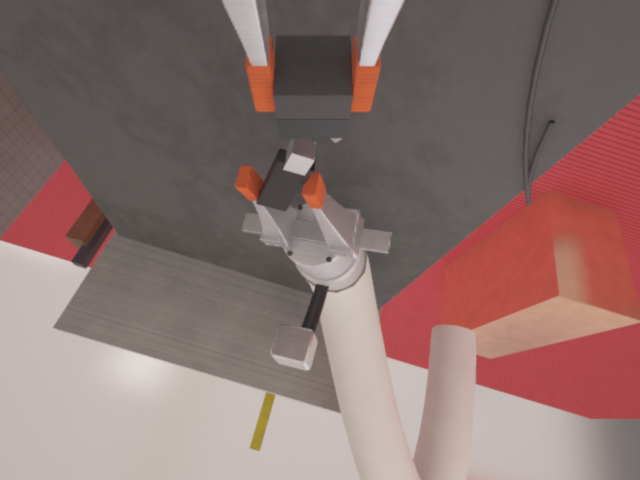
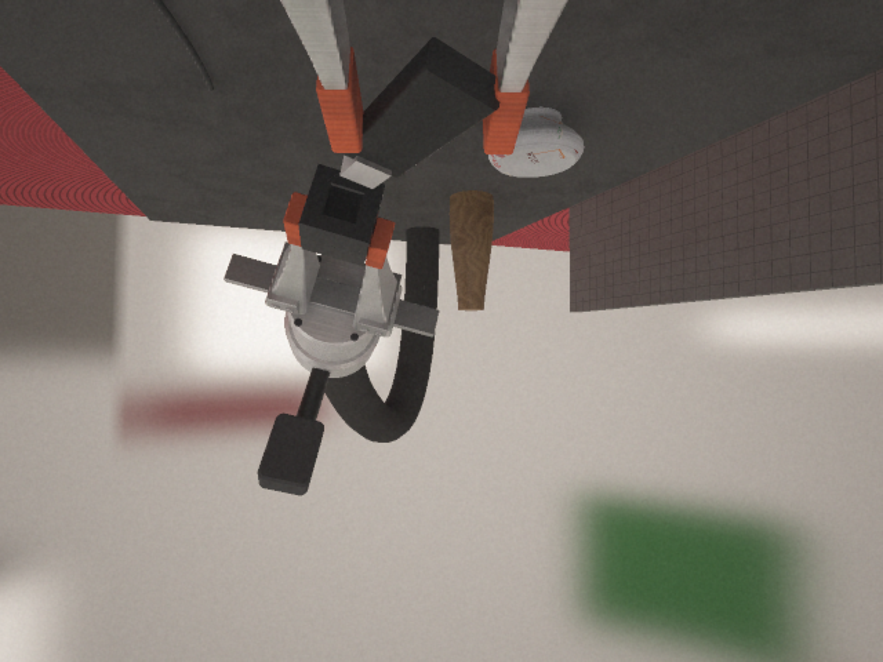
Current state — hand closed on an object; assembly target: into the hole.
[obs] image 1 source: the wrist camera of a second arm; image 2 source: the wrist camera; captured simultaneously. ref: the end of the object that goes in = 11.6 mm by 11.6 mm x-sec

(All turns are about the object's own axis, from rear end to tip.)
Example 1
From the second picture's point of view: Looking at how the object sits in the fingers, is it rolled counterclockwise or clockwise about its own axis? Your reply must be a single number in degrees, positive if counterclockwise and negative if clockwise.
-11
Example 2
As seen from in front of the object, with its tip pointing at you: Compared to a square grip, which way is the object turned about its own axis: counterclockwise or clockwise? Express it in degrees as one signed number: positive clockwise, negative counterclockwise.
-11
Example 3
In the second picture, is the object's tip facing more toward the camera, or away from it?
away
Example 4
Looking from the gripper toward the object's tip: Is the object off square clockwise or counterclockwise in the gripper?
clockwise
